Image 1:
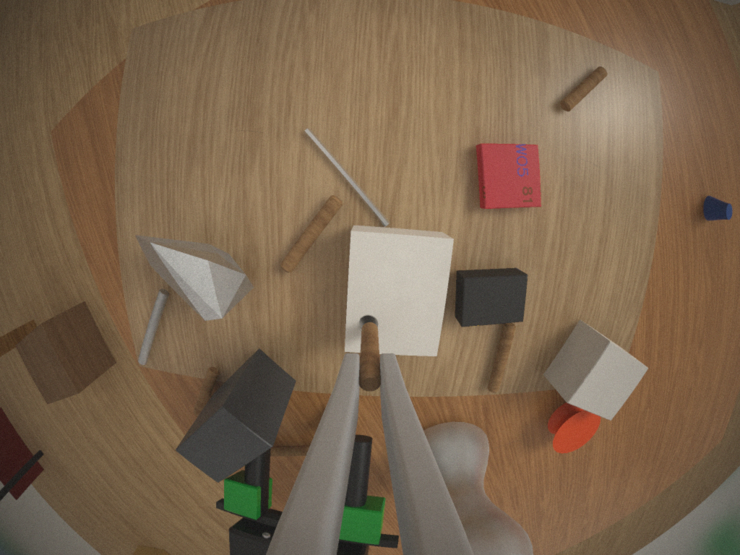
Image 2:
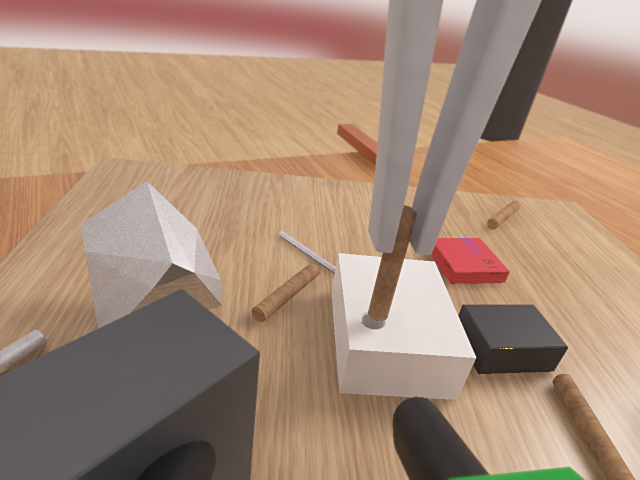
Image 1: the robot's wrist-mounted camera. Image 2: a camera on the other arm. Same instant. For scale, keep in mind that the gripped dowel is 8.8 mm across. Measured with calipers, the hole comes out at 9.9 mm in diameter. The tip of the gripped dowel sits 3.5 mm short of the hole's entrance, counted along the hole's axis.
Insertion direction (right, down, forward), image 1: [0.00, -0.25, 0.97]
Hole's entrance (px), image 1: [367, 324]
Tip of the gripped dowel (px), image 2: [377, 316]
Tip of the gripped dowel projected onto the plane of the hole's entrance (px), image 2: [375, 322]
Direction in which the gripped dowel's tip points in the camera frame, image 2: [-0.13, 0.84, 0.53]
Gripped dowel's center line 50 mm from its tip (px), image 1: [369, 380]
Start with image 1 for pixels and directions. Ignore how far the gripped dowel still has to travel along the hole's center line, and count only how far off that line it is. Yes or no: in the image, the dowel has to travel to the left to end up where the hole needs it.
Yes
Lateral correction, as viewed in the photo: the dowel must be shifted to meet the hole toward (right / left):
Left
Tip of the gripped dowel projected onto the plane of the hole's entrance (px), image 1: [369, 326]
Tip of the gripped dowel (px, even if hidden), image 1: [369, 328]
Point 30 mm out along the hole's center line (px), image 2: [387, 265]
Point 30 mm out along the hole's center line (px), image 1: [367, 350]
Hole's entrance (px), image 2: [372, 320]
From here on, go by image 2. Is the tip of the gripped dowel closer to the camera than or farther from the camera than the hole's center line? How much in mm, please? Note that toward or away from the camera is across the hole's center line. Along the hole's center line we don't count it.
Closer, 1 mm
